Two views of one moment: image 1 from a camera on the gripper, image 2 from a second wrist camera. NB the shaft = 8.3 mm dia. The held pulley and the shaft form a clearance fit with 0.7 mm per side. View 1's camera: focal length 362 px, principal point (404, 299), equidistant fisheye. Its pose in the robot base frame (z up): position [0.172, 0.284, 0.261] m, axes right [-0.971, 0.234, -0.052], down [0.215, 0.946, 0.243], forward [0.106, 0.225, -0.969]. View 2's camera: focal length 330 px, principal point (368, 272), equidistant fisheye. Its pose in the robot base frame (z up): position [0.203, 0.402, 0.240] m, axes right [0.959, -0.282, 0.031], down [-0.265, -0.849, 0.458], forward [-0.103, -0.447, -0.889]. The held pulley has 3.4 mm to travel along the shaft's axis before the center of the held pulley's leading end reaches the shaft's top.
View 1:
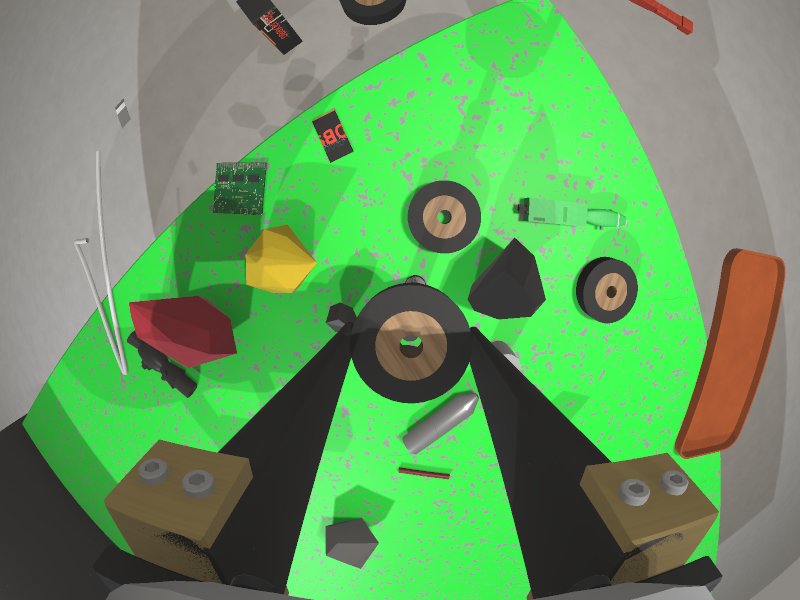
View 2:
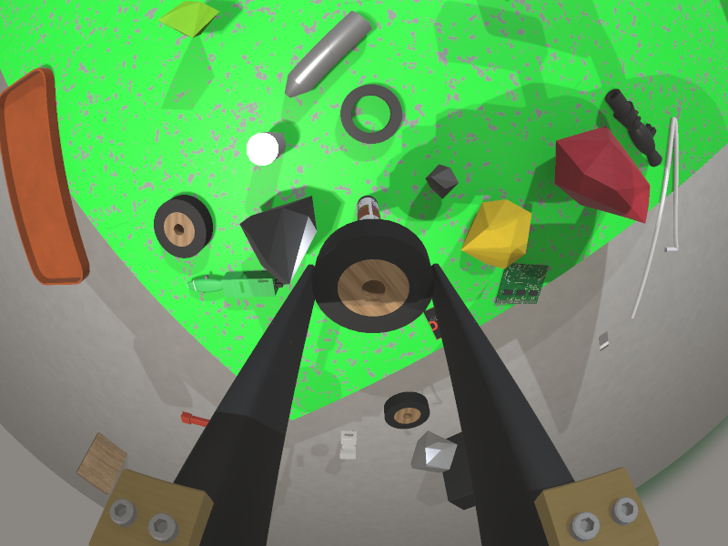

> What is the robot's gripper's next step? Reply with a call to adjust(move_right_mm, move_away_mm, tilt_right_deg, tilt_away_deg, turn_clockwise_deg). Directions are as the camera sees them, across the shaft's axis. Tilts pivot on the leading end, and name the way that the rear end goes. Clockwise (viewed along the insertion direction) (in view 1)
adjust(-0.7, -1.2, -2, 7, 0)
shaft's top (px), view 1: (409, 333)
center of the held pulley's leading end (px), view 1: (410, 338)
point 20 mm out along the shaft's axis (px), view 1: (408, 349)
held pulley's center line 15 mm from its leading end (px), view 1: (411, 346)
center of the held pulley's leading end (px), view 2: (373, 269)
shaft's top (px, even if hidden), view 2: (374, 268)
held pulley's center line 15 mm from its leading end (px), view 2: (373, 289)
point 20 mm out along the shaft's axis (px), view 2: (376, 290)
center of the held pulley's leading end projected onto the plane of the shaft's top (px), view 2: (372, 265)
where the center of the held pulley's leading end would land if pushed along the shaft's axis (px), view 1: (411, 335)
